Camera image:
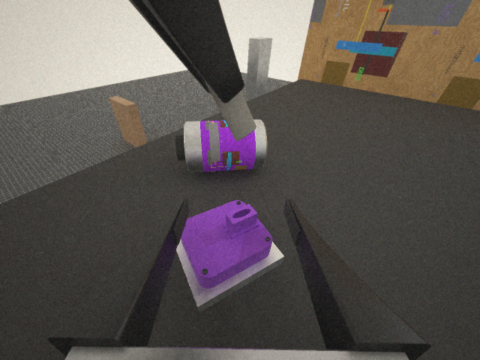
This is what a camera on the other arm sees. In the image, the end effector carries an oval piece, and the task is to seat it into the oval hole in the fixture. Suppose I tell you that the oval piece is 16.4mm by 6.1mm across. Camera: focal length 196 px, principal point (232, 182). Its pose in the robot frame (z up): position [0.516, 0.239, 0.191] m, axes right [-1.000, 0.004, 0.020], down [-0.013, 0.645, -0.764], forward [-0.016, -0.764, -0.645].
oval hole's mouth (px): (241, 213)
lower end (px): (246, 134)
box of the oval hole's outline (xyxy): [232, 208, 250, 218]
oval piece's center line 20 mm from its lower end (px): (232, 104)
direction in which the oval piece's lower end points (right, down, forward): [0.44, 0.73, 0.53]
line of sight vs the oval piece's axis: 69°
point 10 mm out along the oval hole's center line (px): (242, 204)
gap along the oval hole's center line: 61.7 mm
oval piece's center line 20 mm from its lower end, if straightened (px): (248, 101)
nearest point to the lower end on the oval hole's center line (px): (246, 143)
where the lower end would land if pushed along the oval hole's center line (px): (241, 203)
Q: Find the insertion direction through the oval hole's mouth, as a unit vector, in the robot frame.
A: [0.00, 0.00, -1.00]
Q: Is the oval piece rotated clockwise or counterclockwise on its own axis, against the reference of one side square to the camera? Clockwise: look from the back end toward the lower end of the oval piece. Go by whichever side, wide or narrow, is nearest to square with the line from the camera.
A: counterclockwise
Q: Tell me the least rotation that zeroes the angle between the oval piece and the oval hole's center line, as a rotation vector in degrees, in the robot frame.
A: [-4, -27, 0]
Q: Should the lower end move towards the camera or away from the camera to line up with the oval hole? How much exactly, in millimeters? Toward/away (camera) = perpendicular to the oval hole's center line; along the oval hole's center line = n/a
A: towards, 11.2 mm
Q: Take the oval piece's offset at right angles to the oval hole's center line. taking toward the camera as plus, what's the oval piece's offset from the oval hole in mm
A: -11.2 mm
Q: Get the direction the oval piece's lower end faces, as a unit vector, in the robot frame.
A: [-0.46, 0.07, -0.89]
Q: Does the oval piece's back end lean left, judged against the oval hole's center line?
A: yes
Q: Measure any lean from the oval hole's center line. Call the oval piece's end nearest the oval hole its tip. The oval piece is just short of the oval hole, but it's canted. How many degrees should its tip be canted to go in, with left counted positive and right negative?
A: +28°
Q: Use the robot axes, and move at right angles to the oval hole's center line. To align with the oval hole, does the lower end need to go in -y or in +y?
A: +y
